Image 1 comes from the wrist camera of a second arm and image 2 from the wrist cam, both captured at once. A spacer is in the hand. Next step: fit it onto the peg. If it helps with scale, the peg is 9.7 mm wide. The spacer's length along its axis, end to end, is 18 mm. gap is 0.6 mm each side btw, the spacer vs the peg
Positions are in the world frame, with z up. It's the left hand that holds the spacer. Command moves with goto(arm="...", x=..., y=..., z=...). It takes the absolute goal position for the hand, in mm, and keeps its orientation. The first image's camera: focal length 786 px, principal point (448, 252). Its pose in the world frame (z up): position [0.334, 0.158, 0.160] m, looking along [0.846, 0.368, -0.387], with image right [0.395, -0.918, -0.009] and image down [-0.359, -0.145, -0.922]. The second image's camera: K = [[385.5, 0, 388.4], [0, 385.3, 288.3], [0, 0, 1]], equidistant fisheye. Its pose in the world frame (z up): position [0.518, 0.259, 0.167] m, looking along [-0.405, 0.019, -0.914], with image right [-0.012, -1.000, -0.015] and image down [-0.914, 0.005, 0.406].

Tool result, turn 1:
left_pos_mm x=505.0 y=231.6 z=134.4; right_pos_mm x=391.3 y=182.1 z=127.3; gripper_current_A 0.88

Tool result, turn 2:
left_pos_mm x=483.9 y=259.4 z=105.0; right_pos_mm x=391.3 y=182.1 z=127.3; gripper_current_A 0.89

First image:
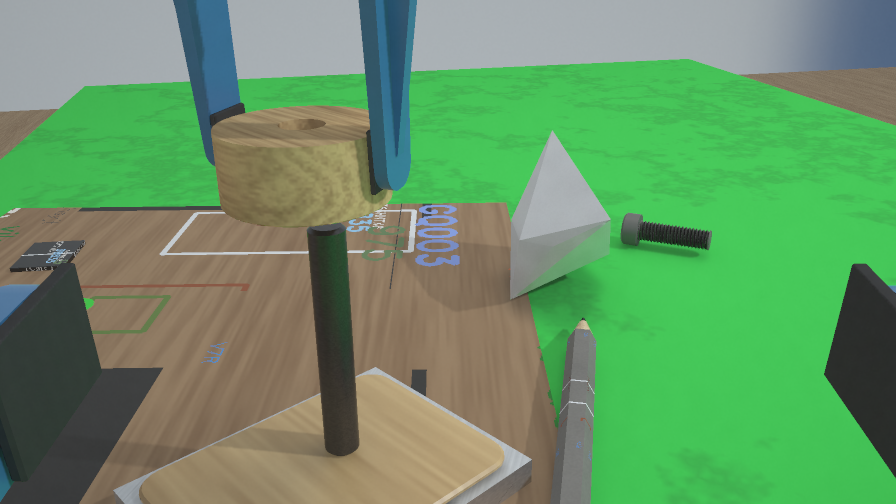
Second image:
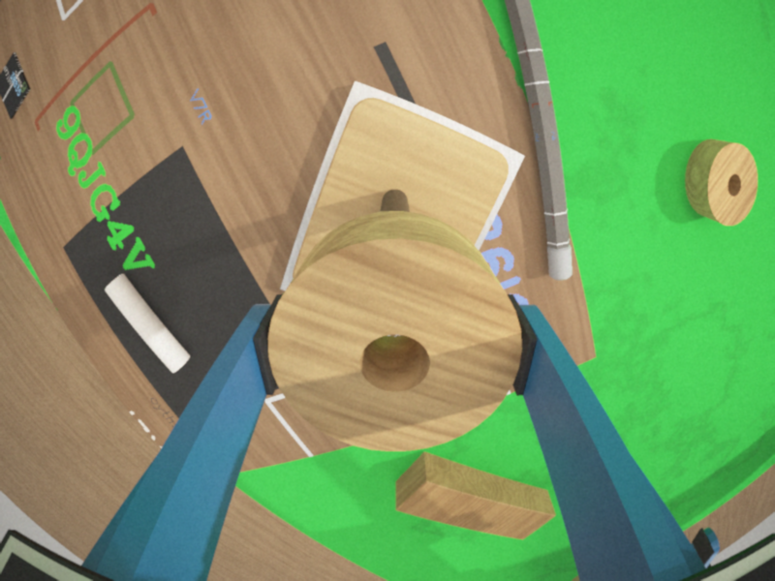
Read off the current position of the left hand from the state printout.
x=483.9 y=259.4 z=105.0
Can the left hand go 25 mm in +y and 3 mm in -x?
goto(arm="left", x=480.9, y=284.4, z=105.0)
